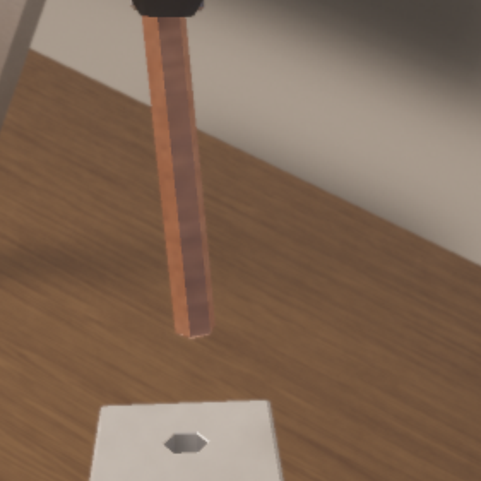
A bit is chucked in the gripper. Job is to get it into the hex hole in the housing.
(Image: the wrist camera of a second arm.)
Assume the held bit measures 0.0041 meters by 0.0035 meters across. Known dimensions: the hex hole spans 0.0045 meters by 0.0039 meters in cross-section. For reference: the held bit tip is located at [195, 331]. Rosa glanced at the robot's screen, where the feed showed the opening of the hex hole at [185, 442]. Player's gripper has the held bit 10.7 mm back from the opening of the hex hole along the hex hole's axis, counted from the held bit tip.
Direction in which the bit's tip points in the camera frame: [0.09, 0.95, 0.28]
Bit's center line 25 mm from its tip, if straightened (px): [187, 79]
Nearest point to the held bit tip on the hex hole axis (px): [181, 342]
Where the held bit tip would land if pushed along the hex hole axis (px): [199, 428]
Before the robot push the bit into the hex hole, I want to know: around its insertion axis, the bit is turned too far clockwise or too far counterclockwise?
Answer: Too far counterclockwise
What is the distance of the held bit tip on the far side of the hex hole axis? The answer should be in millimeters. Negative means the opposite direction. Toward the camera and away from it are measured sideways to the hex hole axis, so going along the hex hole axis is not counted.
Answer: +3
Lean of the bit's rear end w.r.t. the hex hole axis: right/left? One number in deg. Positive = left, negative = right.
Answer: +3.6
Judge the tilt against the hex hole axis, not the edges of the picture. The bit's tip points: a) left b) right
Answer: b
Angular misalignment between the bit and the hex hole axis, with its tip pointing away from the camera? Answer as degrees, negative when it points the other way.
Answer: -0.5
